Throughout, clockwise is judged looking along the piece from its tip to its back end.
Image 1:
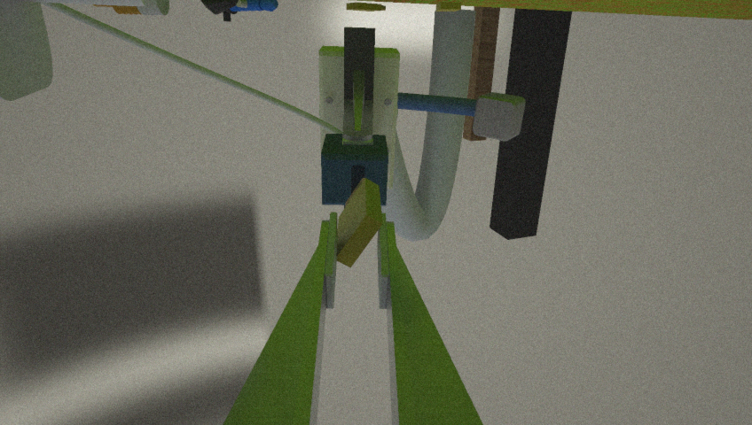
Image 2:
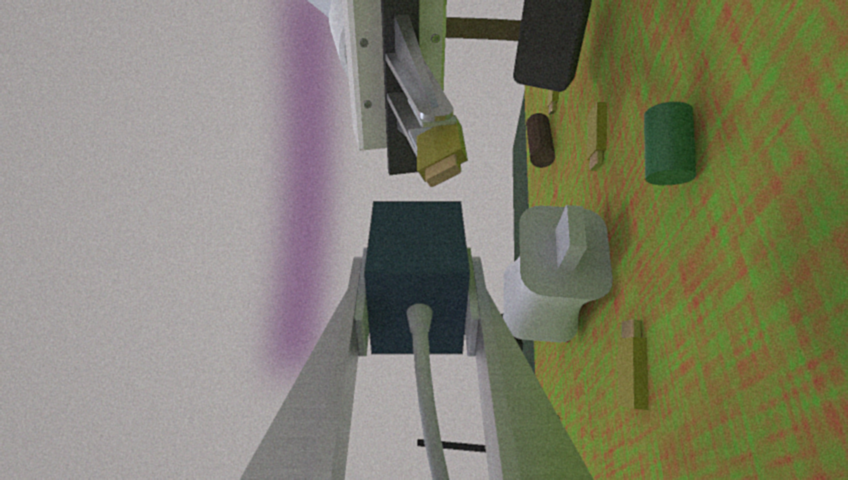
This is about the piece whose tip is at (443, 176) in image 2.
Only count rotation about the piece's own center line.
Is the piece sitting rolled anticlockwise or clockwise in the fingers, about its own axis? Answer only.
anticlockwise
